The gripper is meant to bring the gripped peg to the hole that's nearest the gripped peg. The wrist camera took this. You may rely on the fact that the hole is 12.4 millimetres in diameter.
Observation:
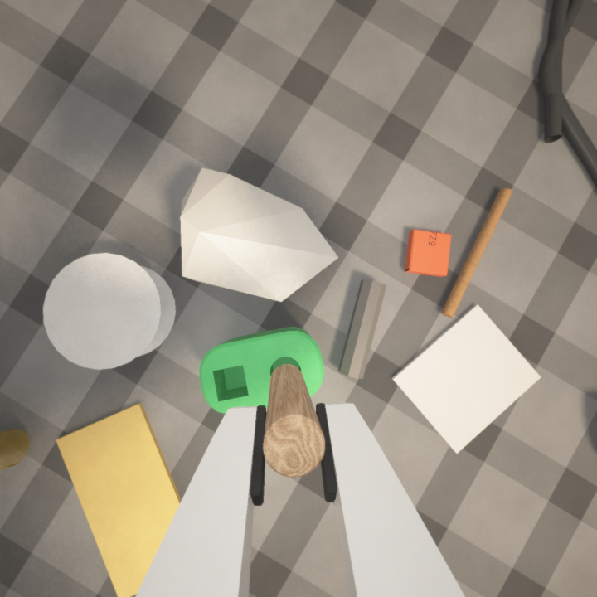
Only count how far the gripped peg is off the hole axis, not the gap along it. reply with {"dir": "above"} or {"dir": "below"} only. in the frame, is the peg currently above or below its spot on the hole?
{"dir": "below"}
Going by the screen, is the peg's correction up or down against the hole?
The correction is up on the screen.
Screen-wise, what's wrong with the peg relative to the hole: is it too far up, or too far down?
It's too far down on the screen.
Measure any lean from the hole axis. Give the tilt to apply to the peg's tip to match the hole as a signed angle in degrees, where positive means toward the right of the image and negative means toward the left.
+2.0°
